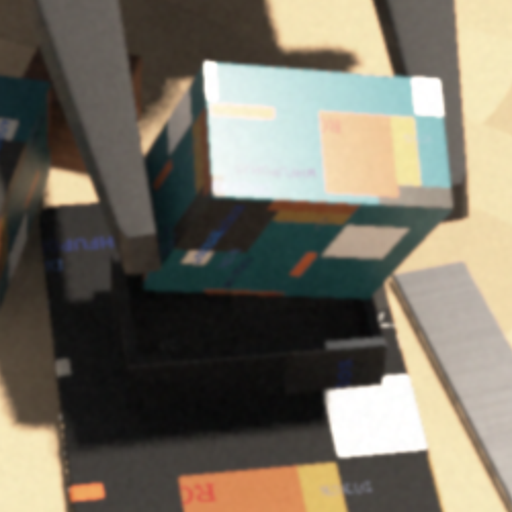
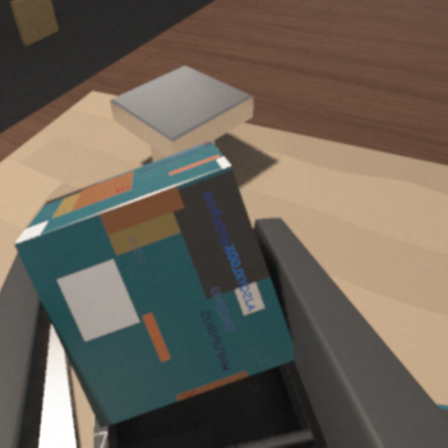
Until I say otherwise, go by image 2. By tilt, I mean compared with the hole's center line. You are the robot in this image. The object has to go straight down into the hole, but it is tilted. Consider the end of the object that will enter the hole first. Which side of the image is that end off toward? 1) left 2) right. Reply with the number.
2
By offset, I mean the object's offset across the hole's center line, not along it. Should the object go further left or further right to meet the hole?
right
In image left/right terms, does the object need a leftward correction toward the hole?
No
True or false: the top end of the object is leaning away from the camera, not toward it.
True
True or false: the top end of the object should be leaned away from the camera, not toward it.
False
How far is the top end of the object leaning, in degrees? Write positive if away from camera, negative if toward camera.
+25°
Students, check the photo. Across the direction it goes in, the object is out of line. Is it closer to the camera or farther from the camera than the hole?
Farther
